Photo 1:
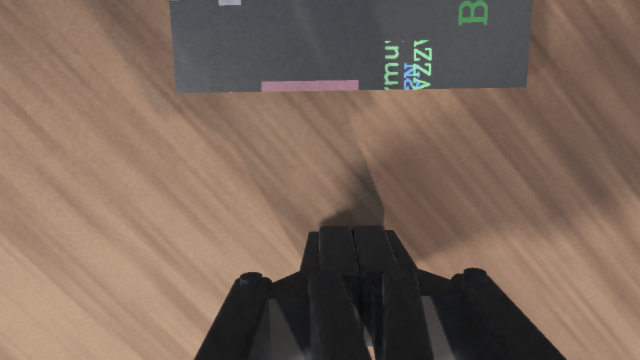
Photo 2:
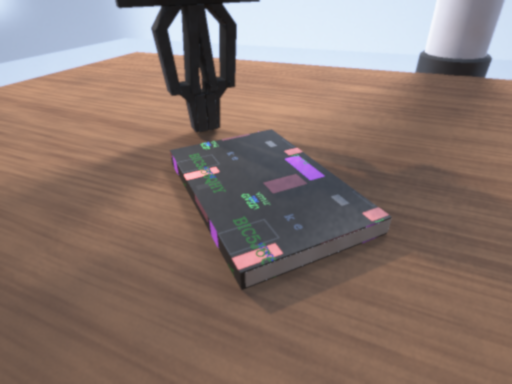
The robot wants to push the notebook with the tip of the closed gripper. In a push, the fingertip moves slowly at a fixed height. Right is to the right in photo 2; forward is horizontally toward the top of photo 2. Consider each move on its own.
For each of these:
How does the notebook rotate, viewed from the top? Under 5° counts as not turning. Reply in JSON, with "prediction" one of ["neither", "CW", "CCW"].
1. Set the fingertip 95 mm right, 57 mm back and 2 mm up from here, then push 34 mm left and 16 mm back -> {"prediction": "CCW"}
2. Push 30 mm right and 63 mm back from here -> {"prediction": "neither"}
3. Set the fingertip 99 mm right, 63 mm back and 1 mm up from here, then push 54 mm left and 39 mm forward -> {"prediction": "CCW"}
